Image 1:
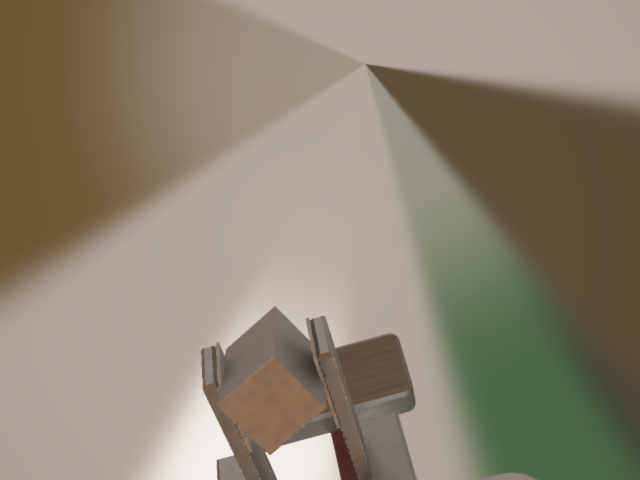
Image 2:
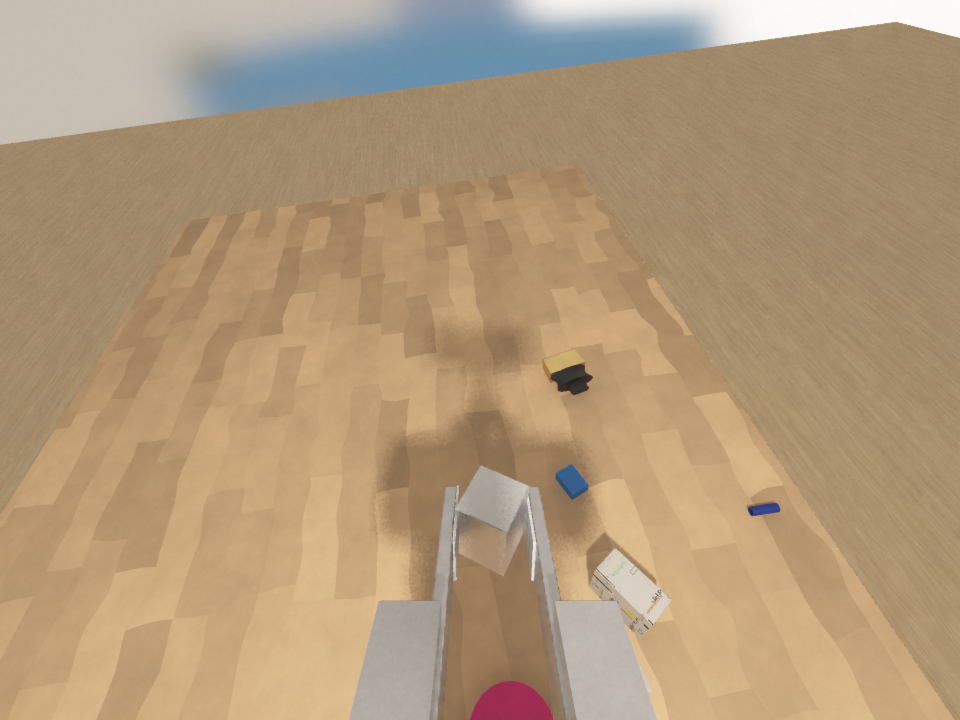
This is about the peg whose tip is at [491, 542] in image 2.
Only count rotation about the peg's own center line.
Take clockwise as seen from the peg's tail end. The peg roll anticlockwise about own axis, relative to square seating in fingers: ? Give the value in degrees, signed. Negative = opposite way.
-27
